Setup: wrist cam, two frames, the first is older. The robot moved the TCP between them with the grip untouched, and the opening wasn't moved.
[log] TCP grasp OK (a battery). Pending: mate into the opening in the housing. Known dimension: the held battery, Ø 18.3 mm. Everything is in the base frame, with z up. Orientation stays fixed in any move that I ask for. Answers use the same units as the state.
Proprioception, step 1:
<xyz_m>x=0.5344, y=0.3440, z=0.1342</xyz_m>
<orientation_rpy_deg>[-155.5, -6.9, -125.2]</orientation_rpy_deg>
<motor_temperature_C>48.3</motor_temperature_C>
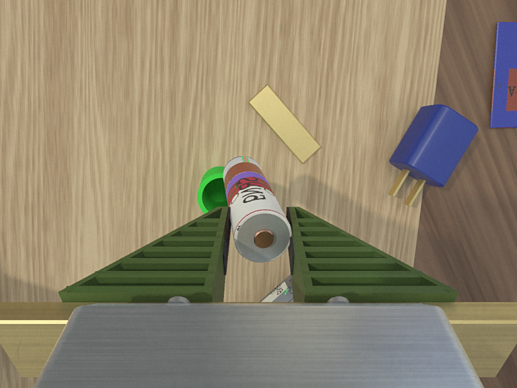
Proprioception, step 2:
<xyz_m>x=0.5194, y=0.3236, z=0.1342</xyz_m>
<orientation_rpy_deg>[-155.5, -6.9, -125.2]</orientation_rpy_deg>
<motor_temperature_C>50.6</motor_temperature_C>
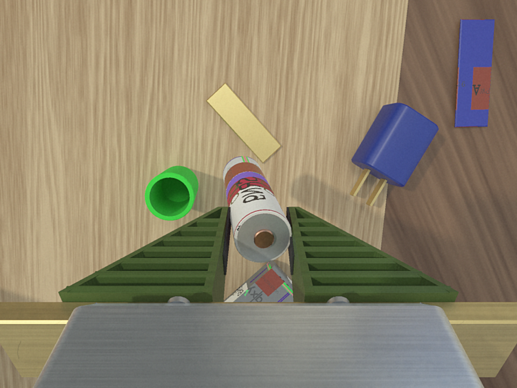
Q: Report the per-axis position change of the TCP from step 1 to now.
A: x=-0.0150, y=-0.0204, z=0.0000
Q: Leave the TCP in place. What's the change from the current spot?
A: x=0.0000, y=0.0000, z=0.0000
